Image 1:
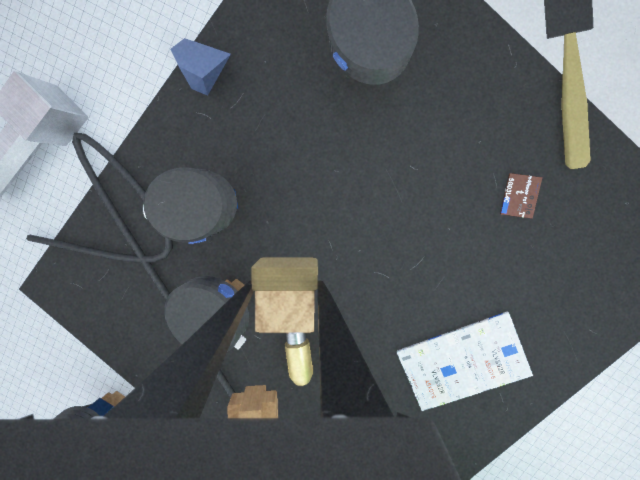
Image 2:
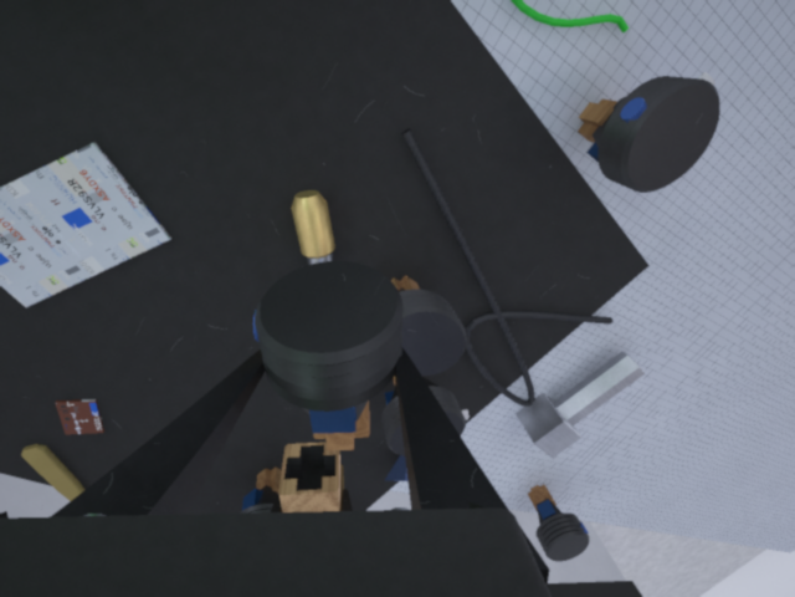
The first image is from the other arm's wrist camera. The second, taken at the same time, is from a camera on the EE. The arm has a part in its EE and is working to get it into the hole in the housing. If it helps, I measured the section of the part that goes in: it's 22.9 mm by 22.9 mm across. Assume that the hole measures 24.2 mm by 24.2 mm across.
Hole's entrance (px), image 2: [310, 466]
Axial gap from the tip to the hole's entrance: 36 mm
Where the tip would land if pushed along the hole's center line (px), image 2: [344, 477]
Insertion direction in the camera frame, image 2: [-0.05, 0.82, 0.57]
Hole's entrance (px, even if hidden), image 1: [286, 322]
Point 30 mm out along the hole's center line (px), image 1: [287, 378]
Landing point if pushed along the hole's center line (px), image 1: [252, 326]
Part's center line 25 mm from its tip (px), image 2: [338, 387]
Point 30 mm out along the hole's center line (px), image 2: [306, 426]
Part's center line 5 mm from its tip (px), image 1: [253, 407]
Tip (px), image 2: [342, 428]

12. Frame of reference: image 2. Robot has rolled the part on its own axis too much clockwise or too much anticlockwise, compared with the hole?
clockwise

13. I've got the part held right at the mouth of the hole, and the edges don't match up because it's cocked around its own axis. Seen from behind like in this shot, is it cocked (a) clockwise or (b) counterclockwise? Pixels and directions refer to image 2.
a

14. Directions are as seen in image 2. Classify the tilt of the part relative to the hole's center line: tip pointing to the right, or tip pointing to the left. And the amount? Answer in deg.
2° right

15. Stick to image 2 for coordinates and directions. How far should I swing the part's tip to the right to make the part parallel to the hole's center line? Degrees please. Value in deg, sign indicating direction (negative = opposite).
-2
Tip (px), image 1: [252, 397]

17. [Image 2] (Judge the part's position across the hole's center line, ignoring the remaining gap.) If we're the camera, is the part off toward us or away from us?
toward us

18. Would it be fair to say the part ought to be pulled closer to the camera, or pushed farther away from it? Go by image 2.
pushed

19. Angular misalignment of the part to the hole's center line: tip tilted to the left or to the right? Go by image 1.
Left

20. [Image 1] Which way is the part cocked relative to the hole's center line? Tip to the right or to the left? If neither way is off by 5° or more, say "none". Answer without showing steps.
none
